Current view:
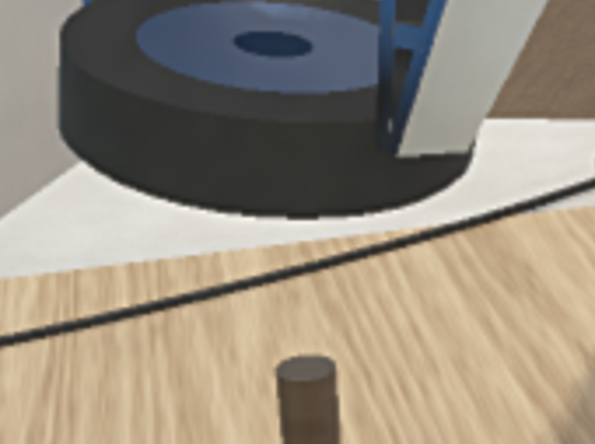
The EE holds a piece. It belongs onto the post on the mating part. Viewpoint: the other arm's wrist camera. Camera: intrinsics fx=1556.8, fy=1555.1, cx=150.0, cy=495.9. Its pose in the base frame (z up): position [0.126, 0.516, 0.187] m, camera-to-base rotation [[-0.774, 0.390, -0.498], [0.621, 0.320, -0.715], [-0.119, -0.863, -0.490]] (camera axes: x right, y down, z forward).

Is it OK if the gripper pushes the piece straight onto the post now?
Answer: Not yet. Swing the piece's rear end 10 degrees left and 4 degrees farther from the camera, pivoting on its lower end. Move the piece 2.8 mm right and 1.9 mm farther from the camera. Then push it straight on.
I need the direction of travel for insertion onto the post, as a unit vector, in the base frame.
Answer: [0.00, 0.00, -1.00]
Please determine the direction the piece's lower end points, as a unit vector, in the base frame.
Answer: [0.08, -0.17, -0.98]
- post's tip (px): (305, 367)
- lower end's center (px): (264, 135)
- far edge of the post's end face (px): (304, 354)
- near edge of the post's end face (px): (306, 380)
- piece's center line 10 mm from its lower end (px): (272, 54)
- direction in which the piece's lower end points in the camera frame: [-0.05, 0.82, 0.56]
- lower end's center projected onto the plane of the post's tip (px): (284, 375)
